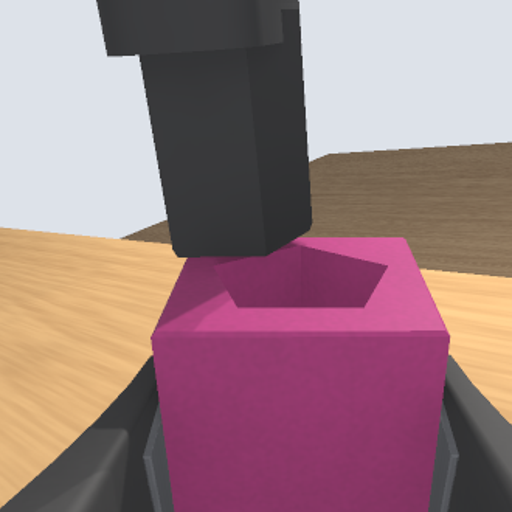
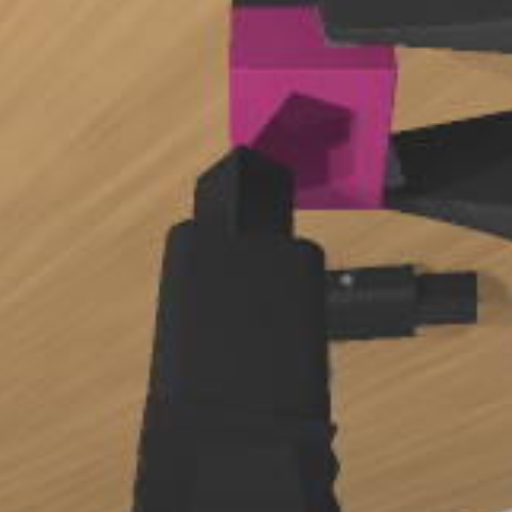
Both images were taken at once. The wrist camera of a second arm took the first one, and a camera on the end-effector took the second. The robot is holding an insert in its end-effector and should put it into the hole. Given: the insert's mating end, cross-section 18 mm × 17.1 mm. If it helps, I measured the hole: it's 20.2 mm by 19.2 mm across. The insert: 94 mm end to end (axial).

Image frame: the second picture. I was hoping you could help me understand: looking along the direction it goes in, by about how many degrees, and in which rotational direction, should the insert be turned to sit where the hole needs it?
11° counterclockwise
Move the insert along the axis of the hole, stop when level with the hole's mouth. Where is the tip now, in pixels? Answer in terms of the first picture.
[238, 243]
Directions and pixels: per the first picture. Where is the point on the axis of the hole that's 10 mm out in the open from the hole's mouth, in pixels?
[300, 183]
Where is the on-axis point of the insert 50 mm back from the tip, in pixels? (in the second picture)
[237, 391]
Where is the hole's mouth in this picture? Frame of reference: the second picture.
[309, 145]
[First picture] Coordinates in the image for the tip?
[238, 238]
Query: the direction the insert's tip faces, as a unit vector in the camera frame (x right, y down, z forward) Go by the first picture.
[0.06, 0.87, 0.48]
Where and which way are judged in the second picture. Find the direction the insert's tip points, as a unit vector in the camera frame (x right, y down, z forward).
[0.03, -0.82, 0.57]
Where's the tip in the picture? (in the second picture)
[246, 185]
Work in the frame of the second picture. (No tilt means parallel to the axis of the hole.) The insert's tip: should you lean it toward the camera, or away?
away
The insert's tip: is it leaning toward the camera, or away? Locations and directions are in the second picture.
toward
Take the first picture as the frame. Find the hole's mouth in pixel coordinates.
[300, 276]
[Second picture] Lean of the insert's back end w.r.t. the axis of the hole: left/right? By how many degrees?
left, 1°
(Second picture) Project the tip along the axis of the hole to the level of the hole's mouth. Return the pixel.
[246, 183]
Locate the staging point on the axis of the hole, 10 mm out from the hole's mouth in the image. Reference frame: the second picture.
[311, 177]
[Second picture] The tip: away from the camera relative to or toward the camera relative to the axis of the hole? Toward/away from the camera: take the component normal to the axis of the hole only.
away
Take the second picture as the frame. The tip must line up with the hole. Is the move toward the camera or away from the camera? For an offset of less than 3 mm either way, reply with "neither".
toward
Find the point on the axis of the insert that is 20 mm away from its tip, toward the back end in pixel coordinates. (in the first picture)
[216, 59]
